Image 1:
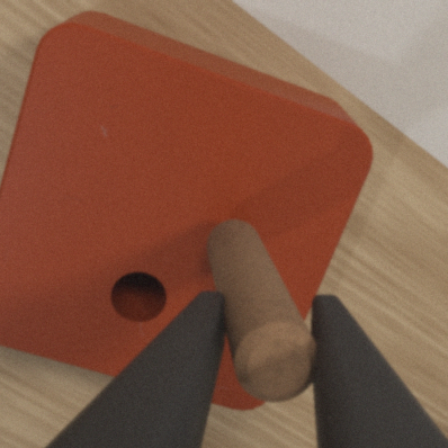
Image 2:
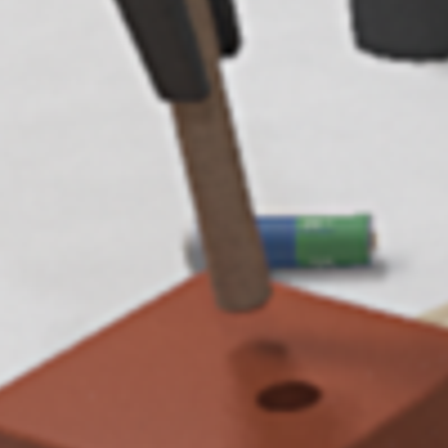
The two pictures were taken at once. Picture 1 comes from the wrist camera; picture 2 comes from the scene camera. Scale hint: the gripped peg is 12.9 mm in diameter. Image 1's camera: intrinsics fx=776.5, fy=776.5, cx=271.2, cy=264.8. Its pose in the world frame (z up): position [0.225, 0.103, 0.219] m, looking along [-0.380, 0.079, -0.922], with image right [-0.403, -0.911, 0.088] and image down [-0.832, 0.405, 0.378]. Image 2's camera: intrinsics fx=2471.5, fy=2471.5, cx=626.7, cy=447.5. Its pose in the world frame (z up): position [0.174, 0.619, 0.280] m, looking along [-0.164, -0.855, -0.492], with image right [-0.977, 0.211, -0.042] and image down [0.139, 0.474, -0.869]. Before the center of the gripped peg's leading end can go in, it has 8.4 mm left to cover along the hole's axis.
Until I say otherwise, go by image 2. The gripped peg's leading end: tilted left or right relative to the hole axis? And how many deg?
right, 5°
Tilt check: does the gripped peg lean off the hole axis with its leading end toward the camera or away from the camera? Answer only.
toward
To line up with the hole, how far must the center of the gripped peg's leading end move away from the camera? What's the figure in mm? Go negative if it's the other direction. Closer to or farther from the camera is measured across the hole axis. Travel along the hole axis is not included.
-29
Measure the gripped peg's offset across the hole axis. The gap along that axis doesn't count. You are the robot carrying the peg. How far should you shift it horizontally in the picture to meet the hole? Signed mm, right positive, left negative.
+7 mm
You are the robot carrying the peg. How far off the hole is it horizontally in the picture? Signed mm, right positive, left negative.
-7 mm
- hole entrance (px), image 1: (138, 297)
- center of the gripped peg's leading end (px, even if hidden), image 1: (233, 244)
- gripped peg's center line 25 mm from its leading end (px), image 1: (243, 272)
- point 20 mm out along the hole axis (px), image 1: (132, 333)
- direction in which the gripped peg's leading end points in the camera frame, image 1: [-0.14, -0.26, 0.95]
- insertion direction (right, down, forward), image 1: [-0.09, -0.38, 0.92]
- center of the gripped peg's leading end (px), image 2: (246, 306)
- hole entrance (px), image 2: (288, 396)
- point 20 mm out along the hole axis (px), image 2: (278, 311)
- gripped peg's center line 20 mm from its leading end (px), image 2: (226, 221)
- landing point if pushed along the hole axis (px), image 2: (250, 340)
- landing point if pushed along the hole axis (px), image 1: (231, 232)
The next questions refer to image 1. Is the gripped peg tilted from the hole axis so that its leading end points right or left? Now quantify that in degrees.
left, 2°
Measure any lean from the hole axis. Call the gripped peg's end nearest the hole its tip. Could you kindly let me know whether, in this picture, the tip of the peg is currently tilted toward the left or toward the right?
The tip is tilted toward the left.
